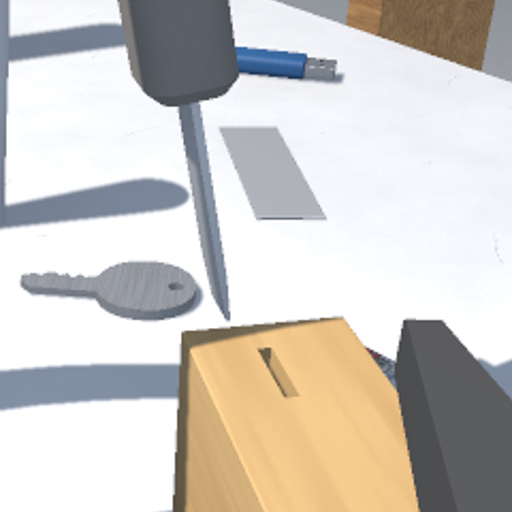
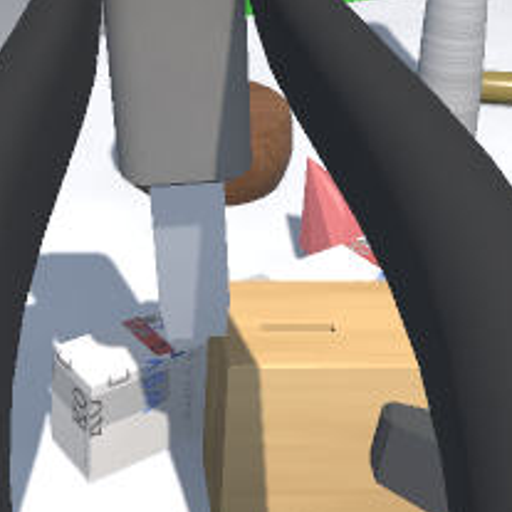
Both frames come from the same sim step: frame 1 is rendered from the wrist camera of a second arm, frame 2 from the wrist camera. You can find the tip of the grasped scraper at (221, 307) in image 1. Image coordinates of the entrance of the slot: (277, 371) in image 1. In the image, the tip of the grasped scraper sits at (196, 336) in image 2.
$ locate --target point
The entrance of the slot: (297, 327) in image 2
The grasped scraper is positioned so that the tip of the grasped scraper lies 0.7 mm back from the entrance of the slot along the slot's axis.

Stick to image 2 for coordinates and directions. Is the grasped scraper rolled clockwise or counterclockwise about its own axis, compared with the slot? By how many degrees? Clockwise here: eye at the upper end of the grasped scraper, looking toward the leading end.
2° clockwise
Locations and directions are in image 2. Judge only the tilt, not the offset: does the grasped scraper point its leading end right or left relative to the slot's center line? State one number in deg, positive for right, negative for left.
4
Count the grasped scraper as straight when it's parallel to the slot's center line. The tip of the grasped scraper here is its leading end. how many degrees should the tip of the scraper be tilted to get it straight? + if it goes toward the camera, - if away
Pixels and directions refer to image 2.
+11°
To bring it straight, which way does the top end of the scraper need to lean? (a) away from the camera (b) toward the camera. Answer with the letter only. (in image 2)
a
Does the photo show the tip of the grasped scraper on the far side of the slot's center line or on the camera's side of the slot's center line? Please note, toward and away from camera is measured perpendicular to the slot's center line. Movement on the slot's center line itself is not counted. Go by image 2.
camera's side
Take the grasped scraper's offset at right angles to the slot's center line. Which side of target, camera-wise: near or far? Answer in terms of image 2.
Near.
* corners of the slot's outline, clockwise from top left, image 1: (257, 348), (271, 347), (300, 396), (284, 398)
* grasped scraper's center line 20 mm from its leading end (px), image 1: (203, 196)
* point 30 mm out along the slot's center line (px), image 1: (297, 191)
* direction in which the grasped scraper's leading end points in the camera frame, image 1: [0.16, 0.87, 0.46]
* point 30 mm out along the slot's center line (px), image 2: (307, 178)
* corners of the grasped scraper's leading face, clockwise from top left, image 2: (167, 337), (225, 333), (225, 335), (168, 339)
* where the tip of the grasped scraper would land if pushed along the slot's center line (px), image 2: (196, 339)
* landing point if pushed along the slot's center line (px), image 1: (220, 311)
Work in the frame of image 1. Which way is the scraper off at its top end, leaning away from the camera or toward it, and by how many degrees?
Away from the camera, 2°
